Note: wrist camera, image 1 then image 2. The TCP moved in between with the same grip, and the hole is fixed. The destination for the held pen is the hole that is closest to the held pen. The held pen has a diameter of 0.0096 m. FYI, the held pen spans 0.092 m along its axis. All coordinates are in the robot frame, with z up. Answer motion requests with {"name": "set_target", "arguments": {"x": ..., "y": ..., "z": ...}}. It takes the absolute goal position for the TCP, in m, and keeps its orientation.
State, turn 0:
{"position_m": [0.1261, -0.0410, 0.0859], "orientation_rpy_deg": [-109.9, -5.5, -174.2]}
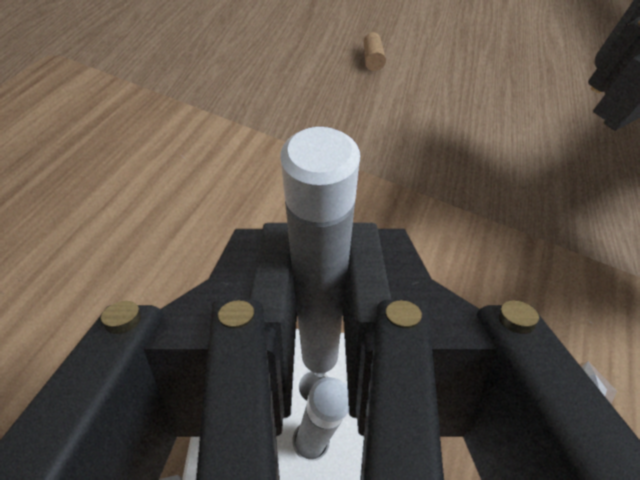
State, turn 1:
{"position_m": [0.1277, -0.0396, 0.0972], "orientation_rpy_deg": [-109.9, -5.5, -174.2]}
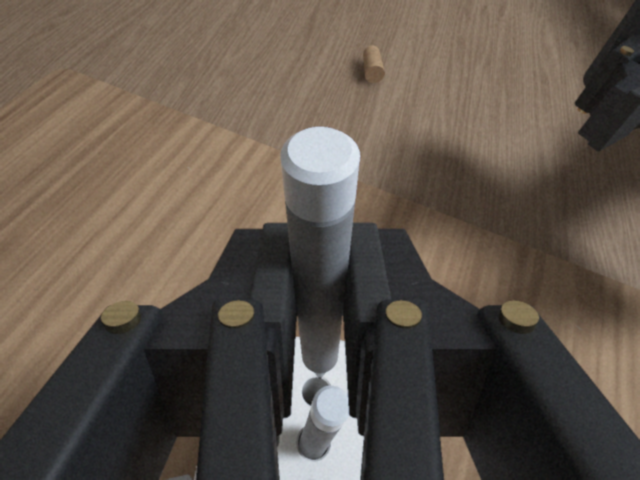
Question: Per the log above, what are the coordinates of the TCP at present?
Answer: [0.1277, -0.0396, 0.0972]
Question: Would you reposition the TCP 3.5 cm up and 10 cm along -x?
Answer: {"name": "set_target", "arguments": {"x": 0.0277, "y": -0.0396, "z": 0.1322}}
